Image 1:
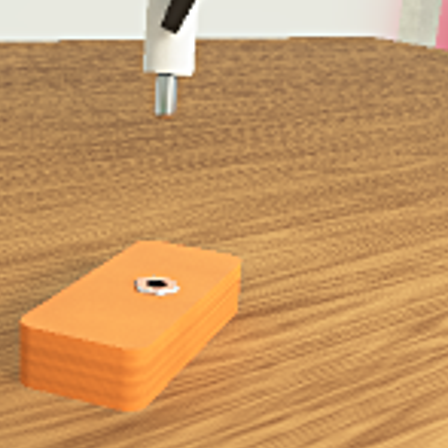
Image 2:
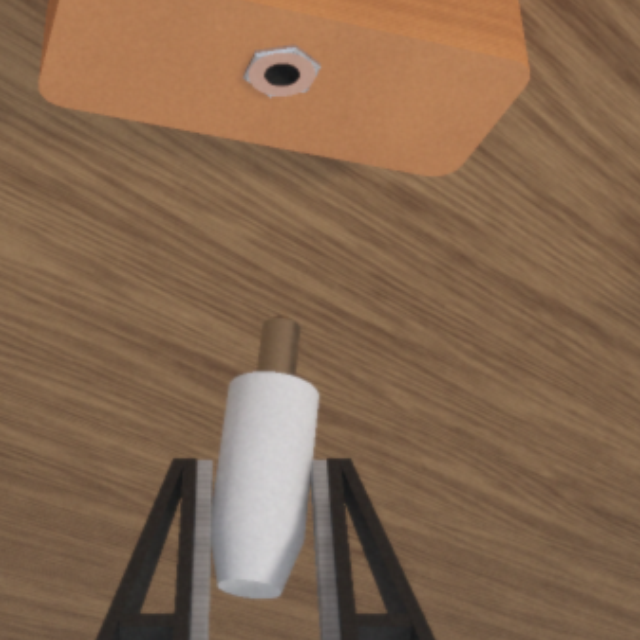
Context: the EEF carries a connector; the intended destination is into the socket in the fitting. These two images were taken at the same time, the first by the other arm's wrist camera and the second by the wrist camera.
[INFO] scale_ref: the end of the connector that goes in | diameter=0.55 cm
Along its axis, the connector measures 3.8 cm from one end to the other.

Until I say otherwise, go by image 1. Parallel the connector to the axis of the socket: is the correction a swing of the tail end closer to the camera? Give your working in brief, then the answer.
If it were straight, the connector would be seen about 79° from end-on
It's seen about 86° from end-on
Its tail end leans 86 - 79 = 7° farther from the camera, so its tip points closer to the camera
So: yes

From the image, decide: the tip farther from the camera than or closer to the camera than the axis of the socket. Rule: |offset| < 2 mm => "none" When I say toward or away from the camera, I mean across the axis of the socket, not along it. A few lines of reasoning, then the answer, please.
Image 1: tip at (164, 117), socket at (156, 283)
Image 2: tip at (282, 322), socket at (282, 74)
Let g be the gap along the axis, d the offset away from image 1's camera, and s the offset to the right in image 1
s ≈ -0.7 mm
In image 1 it looks 42.2 mm out along the axis: 0.93 g + 0.35 d = 42.2
In image 2 it looks -0.7 mm across the axis (right is positive): -1.0 d - 0.04 s = -0.7
Solving: g = 45.1 mm, d = 0.7 mm
So: none

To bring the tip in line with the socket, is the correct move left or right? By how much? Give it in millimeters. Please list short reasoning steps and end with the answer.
Tip at (164, 117), socket at (156, 283)
Gap along the axis ≈ 44.8 mm
Pushed straight in, it lands at (153, 282)
Its miss has a component of 2.7 px left
Scale that way ≈ 3.75 px/mm
Offset = 2.7 / 3.75 = 0.7 mm
So: 0.7 mm right

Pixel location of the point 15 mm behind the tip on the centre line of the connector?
(168, 56)

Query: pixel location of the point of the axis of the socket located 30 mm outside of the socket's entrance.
(163, 174)

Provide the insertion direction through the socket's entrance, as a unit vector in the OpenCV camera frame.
[-0.09, 0.94, 0.33]

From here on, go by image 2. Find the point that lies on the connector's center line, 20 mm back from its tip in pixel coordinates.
(266, 452)

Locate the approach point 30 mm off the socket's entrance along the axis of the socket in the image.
(285, 231)

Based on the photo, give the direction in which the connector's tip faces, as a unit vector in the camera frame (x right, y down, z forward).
[0.12, -0.86, 0.50]

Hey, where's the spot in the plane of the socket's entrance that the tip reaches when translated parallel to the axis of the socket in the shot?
(277, 78)

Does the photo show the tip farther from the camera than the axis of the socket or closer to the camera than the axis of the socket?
farther

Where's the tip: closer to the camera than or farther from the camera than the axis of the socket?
farther
